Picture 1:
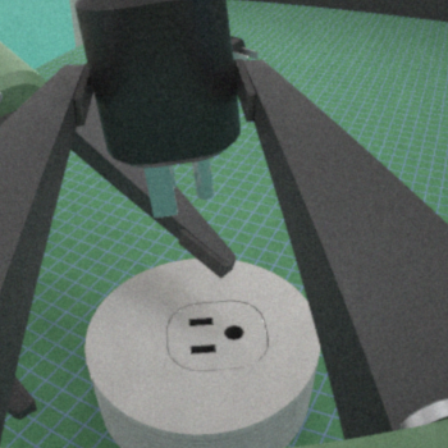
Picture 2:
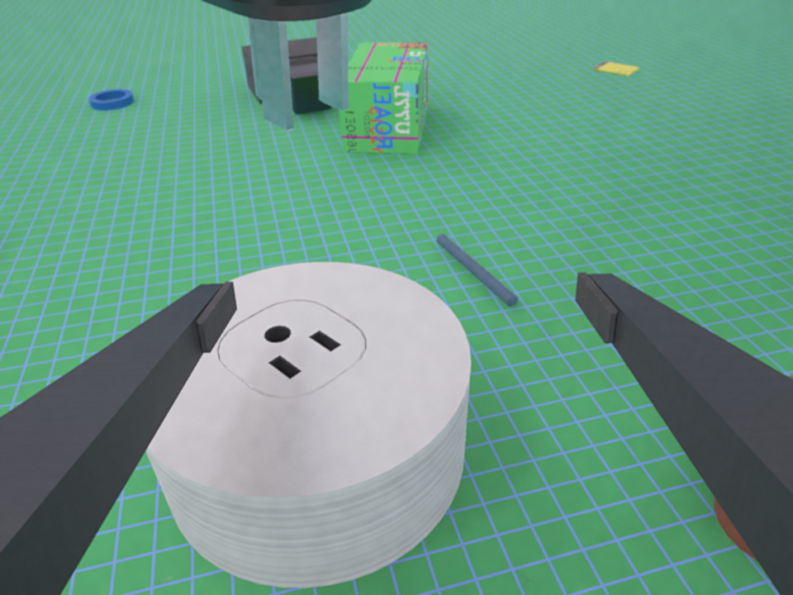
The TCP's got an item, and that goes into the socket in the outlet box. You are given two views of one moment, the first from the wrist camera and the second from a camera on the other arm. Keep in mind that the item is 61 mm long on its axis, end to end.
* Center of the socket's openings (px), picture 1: [217, 334]
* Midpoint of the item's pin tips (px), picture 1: [184, 198]
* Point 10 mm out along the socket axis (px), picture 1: [216, 315]
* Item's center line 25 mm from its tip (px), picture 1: [171, 118]
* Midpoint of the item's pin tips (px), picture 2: [289, 106]
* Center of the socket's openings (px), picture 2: [292, 344]
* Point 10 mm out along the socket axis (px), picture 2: [286, 312]
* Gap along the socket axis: 60.9 mm
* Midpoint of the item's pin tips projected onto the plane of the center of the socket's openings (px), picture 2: [321, 354]
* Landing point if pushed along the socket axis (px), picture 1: [193, 341]
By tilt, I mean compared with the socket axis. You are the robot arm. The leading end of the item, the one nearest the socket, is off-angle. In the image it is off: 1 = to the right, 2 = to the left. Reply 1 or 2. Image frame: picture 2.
2
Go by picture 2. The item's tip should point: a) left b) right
b
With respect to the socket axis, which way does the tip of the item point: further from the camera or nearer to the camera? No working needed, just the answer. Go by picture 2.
Further
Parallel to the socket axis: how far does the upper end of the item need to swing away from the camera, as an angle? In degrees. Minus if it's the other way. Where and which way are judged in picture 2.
4
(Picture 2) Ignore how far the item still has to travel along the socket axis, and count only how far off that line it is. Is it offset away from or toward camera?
Toward
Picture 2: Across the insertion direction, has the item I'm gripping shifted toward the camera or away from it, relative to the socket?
It has shifted toward the camera.
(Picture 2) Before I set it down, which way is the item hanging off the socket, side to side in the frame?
Right
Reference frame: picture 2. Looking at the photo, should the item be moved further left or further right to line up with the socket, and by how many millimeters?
Further left, 6.7 mm
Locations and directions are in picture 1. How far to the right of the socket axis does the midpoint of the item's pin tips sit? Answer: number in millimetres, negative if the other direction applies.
-8.2
